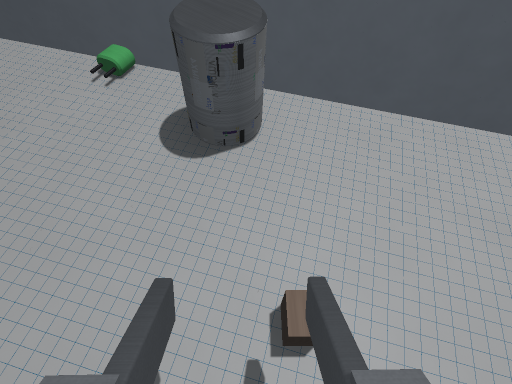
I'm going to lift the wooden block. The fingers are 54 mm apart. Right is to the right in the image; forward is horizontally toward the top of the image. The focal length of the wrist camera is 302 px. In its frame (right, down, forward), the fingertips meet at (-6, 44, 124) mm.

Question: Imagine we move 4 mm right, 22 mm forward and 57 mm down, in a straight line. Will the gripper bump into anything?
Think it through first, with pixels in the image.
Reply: Path of the gripper's tip: (240, 298) to (249, 289)
Height above the table: 91 mm to 33 mm
After 54 mm, a finger hits the wooden block at (296, 305).
Answer: Yes
